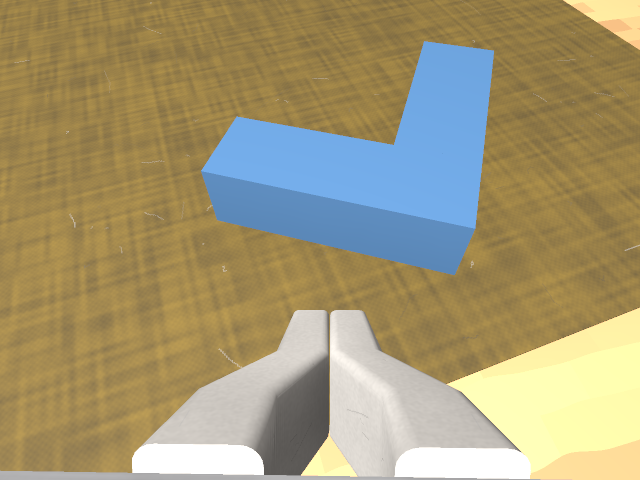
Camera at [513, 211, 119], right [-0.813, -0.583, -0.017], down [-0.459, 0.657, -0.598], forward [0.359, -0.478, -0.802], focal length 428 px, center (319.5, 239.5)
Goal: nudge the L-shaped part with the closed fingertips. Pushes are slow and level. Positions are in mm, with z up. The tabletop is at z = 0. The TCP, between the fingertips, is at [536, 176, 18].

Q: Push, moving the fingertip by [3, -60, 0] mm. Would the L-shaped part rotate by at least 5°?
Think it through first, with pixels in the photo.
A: The push goes from [329, 349] to [429, 197].
In the photo, it goes mostly up.
The center of mass is at [389, 157]. Projected to the push's height, it's at [391, 146].
The push's line passes right of the center of mass.
Pushing up, right of the center of mass, turns it counterclockwise.
Answer: Yes.

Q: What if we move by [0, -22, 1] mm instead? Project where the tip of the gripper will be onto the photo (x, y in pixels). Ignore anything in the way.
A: [377, 284]
